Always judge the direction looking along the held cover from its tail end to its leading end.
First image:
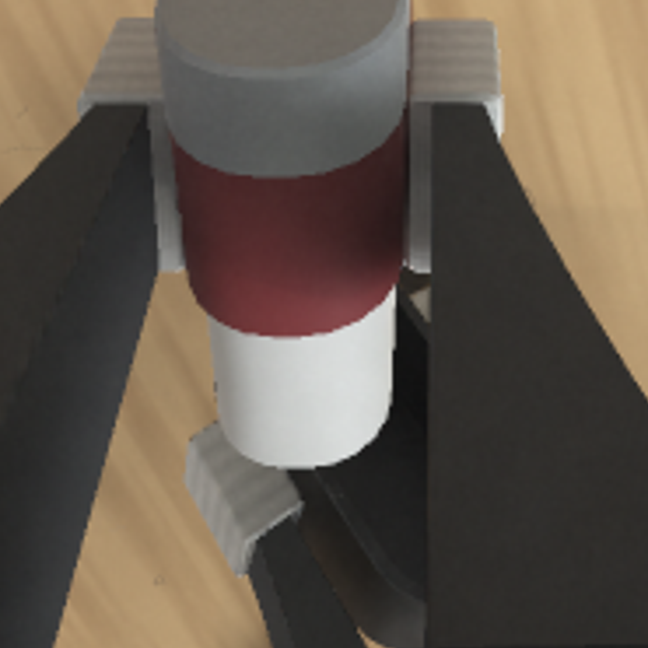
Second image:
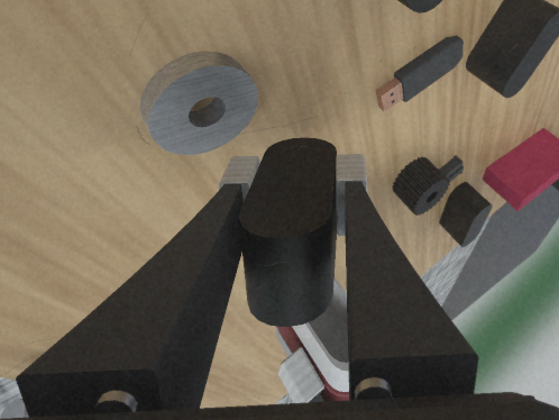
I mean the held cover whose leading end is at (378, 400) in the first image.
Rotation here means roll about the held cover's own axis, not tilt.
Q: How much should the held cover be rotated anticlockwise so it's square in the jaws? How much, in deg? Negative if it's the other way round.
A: +2
